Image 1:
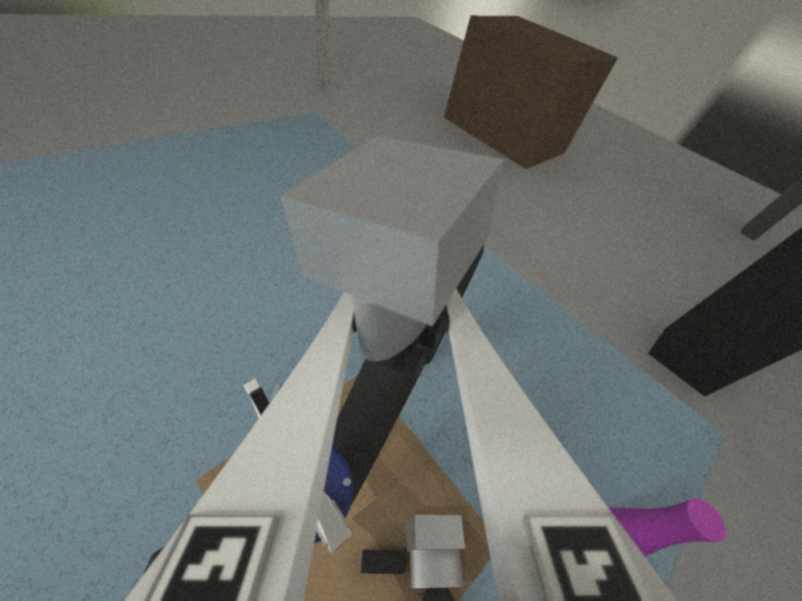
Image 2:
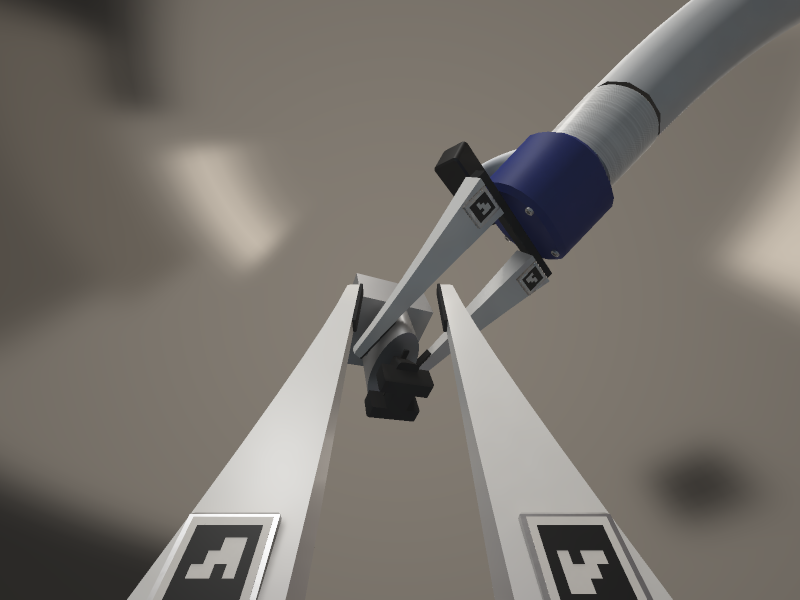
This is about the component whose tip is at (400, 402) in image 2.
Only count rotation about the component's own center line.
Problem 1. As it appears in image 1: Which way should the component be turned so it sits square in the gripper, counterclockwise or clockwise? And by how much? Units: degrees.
28 deg counterclockwise
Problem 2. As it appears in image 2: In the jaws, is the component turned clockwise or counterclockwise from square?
counterclockwise
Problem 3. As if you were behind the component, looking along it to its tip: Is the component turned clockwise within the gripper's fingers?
yes
